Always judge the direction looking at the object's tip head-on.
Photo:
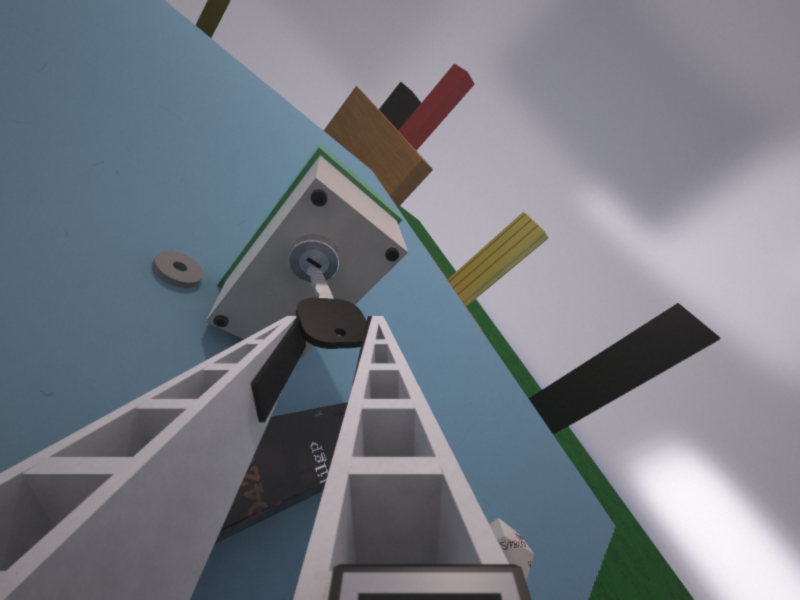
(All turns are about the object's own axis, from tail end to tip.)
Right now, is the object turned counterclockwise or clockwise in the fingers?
Counterclockwise

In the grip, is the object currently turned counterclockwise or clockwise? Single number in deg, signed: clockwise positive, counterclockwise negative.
-23
